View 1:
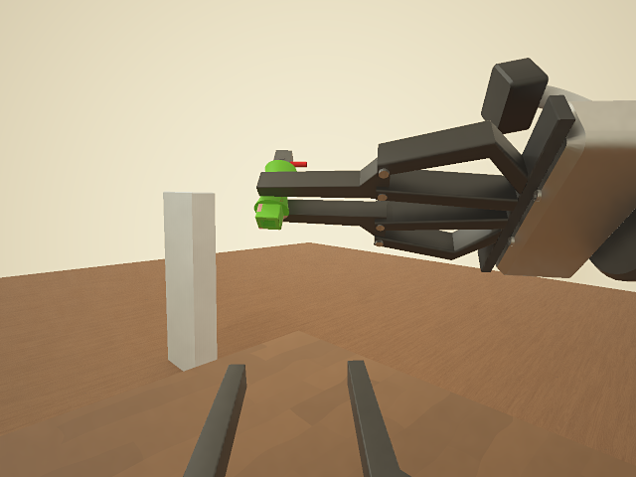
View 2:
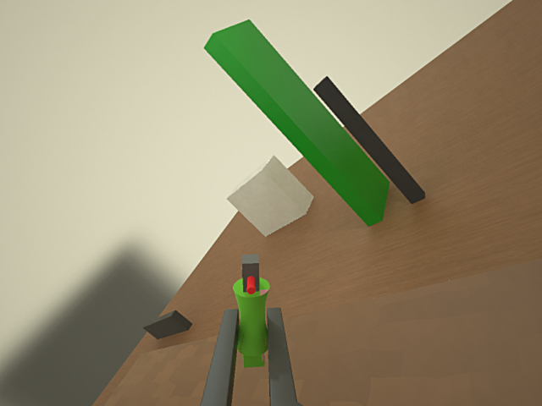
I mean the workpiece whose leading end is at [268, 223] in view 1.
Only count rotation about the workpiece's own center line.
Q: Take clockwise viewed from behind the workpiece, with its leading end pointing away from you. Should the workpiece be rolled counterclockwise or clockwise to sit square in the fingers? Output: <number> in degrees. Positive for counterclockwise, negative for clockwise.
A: -1.9

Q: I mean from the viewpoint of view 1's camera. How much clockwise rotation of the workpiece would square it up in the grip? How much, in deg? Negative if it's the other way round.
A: -1.9

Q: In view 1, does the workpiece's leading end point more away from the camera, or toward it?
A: toward

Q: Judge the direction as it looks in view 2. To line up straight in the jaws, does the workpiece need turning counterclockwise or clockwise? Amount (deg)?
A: clockwise, 1.9°
